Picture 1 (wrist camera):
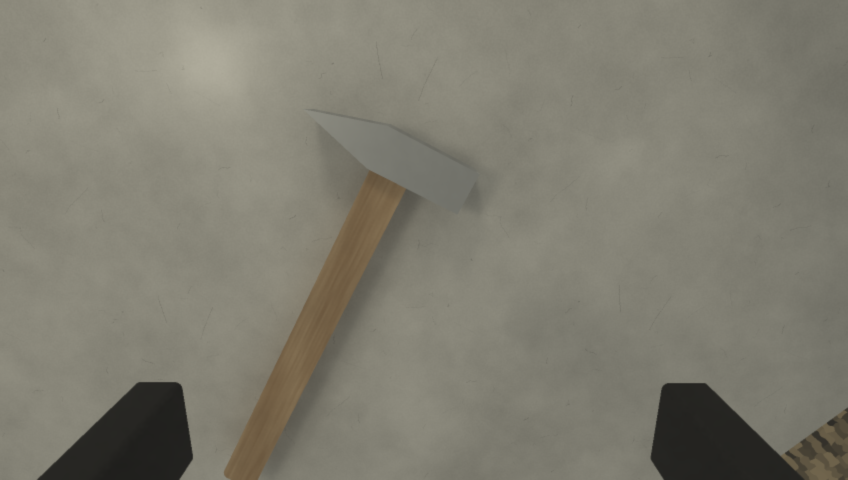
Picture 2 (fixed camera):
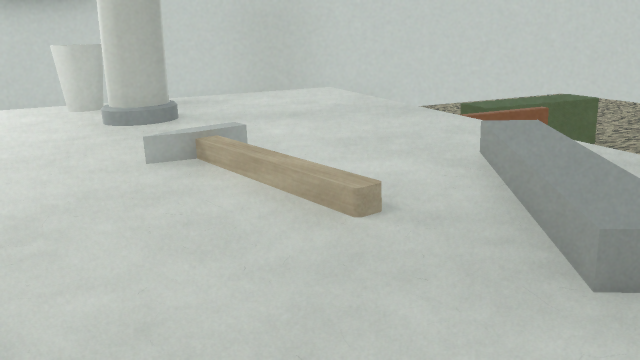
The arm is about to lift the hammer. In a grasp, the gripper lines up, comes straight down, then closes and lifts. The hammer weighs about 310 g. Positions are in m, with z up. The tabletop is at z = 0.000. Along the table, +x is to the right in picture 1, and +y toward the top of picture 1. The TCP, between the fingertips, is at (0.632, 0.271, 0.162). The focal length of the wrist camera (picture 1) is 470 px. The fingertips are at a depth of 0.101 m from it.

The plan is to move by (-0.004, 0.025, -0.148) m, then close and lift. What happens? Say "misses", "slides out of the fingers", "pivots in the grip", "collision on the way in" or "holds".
holds
